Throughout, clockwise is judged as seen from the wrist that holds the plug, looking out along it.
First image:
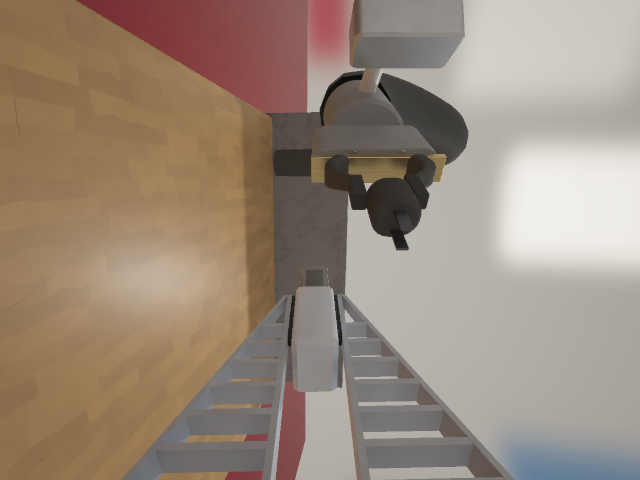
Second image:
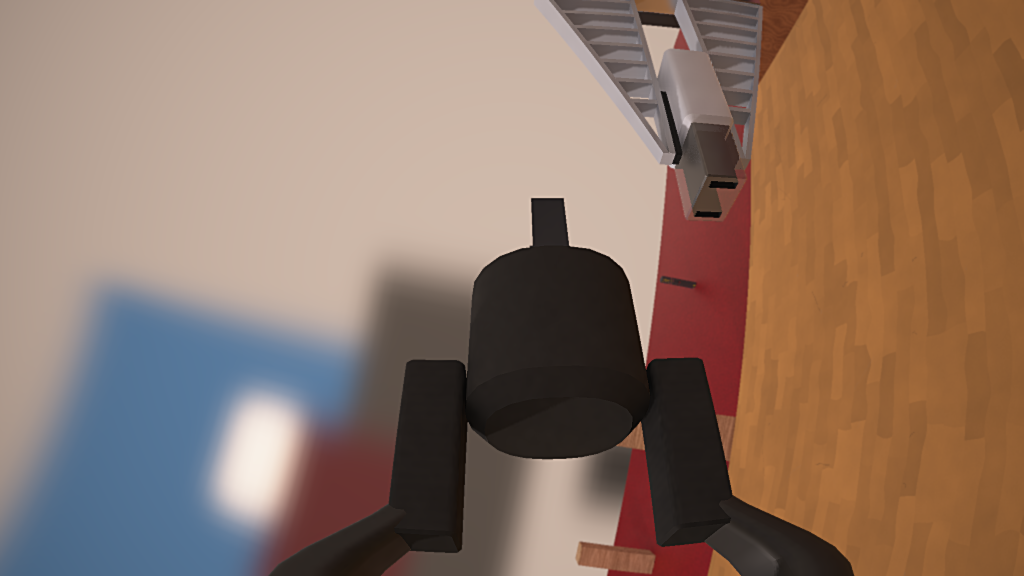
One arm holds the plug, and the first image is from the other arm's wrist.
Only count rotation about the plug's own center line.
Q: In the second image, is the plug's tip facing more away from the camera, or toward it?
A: away
